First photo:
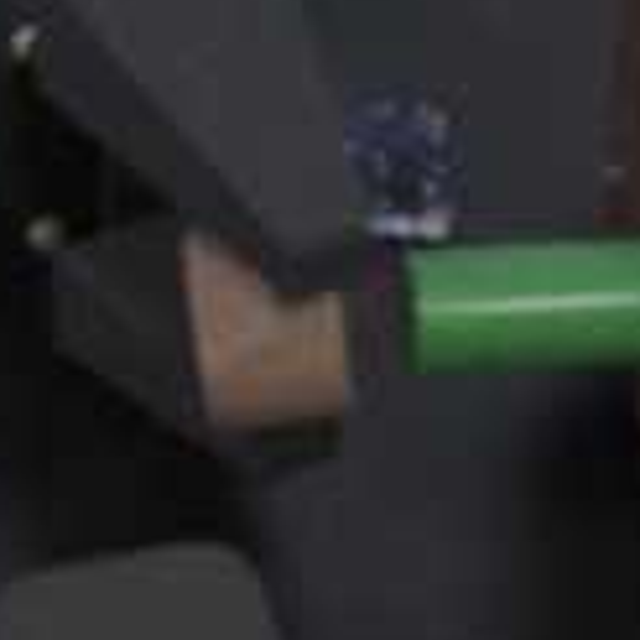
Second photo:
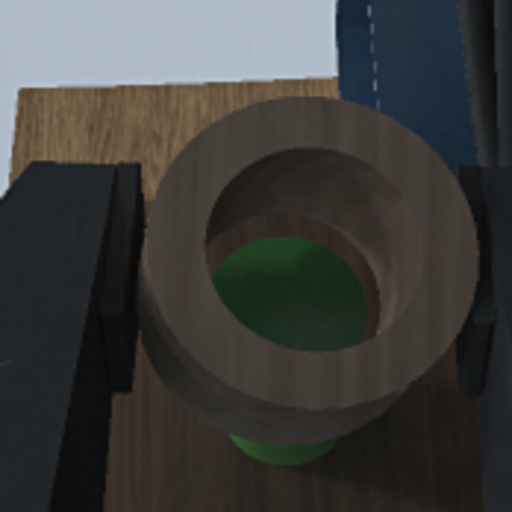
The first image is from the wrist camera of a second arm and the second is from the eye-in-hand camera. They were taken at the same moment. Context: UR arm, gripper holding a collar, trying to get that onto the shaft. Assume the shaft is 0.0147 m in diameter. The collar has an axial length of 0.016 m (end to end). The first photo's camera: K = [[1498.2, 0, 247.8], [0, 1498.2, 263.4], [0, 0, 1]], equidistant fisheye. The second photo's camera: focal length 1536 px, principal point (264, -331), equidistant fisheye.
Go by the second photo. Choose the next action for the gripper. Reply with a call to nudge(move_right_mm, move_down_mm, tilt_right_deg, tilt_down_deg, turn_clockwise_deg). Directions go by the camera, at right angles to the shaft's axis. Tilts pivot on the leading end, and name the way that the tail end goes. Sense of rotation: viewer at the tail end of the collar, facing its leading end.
nudge(-0.1, -1.3, -8, 0, 0)
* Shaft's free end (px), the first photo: (405, 313)
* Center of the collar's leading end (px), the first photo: (334, 310)
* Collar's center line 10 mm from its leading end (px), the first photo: (251, 322)
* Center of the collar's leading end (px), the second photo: (284, 303)
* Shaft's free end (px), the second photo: (283, 313)
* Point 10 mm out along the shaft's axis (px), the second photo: (283, 284)
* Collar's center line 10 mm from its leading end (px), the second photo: (302, 270)
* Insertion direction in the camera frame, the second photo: [0.02, 0.62, 0.78]
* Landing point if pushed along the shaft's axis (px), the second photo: (285, 326)
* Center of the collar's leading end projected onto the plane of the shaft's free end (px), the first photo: (403, 306)
